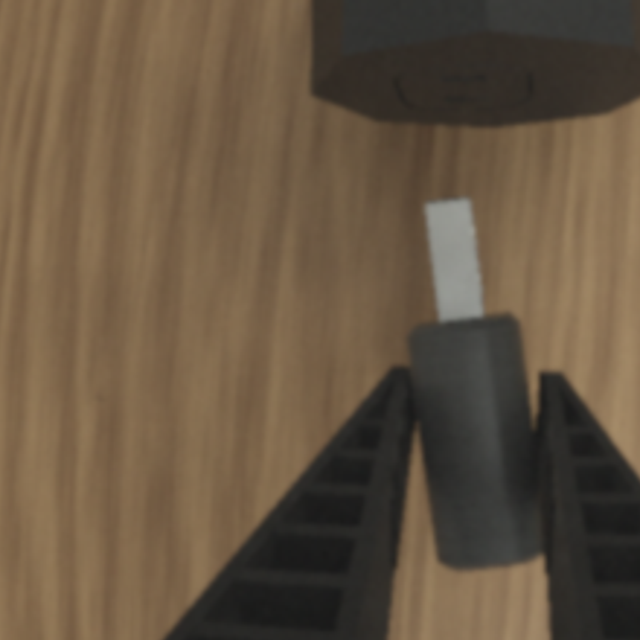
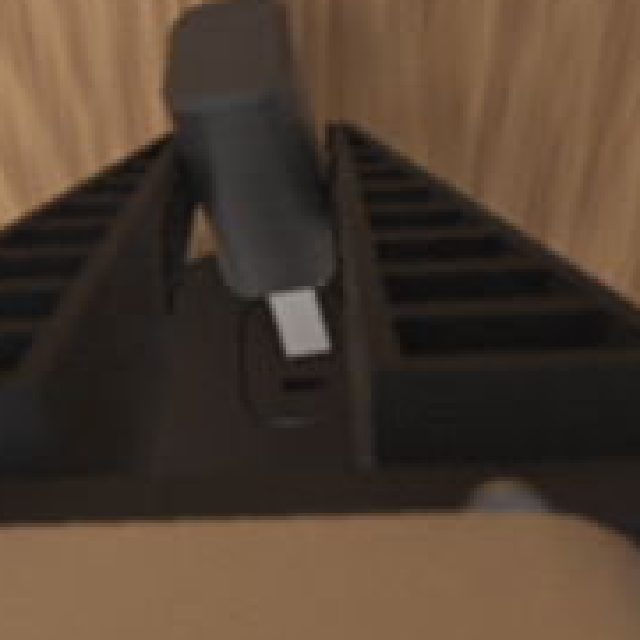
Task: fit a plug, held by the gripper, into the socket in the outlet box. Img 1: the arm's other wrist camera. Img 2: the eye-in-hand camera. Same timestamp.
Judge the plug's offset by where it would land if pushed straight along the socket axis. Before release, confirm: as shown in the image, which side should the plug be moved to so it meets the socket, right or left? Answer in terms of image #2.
Left
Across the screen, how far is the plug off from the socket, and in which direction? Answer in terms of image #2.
1.9 mm to the right
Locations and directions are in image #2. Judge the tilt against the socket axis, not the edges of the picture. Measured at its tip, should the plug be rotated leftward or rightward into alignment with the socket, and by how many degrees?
Leftward, 5°
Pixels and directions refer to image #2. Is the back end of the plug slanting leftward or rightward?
It slants leftward.
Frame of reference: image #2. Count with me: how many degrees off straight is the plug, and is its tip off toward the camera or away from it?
5 degrees, toward the camera.
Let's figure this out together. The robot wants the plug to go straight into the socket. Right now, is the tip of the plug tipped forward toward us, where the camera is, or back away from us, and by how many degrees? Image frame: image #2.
Forward toward us, 5 degrees.
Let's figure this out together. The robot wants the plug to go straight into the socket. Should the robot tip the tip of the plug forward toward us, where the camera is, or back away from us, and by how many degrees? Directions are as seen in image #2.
Back away from us, 5 degrees.
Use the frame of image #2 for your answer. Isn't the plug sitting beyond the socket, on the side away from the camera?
No
